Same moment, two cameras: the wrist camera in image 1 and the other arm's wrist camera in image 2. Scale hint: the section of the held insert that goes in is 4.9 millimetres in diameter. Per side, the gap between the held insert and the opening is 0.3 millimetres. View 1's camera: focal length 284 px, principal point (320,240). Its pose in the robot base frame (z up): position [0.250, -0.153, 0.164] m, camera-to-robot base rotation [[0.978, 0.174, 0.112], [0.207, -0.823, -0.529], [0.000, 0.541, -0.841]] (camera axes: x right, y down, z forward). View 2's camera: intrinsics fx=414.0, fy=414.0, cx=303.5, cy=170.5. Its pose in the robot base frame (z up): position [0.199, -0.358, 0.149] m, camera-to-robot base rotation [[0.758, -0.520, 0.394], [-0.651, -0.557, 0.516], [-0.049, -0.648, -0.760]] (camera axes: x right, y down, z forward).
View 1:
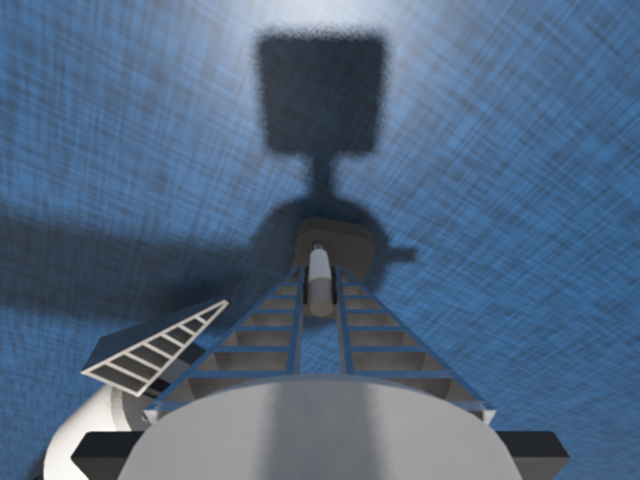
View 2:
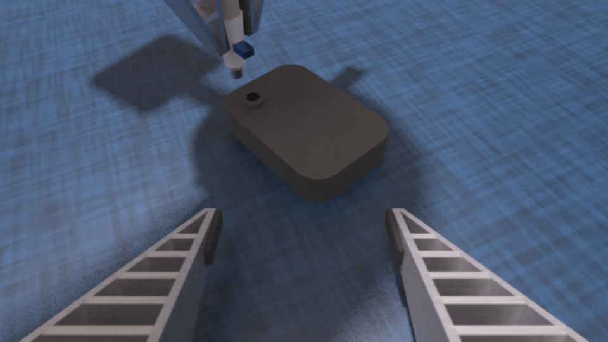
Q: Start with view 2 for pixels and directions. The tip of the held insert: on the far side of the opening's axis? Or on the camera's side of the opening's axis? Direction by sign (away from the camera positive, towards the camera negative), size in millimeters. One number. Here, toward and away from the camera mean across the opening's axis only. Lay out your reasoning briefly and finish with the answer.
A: View 2: leading end at (237,75), opening at (253,96)
View 1: leading end at (318,248), opening at (318,251)
Let g be the gap along the axis, d the offset away from view 2's camera, and s the offset to the right in view 2
s ≈ -4.6 mm
In view 2 it looks 9.4 mm out along the axis: 0.78 g + 0.62 d + 0.01 s = 9.4
In view 1 it looks -1.6 mm out along the axis: 0.57 g - 0.63 d + 0.53 s = -1.6
Solving: g = 7.7 mm, d = 5.6 mm
Answer: +5.6
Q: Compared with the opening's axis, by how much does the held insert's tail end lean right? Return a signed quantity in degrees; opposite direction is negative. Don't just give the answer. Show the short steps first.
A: Leading end at (237,75)
30 mm back along its center line: (226,5)
If it were straight, that would be at (222,5)
The difference has a component of 3.5 px right
At about 2.85 px/mm, that's 3.5 / 2.85 = 1.2 mm
Its tail end leans asin(1.2 / 30) = 2° that way, so its leading end points left
Answer: +2
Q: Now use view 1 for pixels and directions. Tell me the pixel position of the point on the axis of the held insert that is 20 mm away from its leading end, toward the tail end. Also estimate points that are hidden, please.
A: (319,274)
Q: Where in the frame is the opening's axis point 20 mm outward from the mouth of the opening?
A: (318,275)
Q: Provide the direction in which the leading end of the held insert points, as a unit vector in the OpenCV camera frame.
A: [-0.03, -0.56, 0.83]
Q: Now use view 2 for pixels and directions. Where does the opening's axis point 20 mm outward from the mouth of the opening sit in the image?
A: (245,55)
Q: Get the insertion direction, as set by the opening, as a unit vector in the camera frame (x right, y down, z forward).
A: [0.05, 0.65, 0.76]
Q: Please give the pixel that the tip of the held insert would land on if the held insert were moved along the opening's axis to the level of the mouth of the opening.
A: (240,90)
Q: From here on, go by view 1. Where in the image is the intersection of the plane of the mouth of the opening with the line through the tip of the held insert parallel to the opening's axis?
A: (318,239)
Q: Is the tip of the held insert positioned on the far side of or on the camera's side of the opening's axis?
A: camera's side
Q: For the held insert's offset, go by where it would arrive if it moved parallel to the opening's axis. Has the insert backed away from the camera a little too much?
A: No
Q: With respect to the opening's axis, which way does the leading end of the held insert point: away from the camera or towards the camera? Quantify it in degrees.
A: 1 degree towards
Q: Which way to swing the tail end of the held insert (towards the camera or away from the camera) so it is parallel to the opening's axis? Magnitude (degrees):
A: 1 degree towards
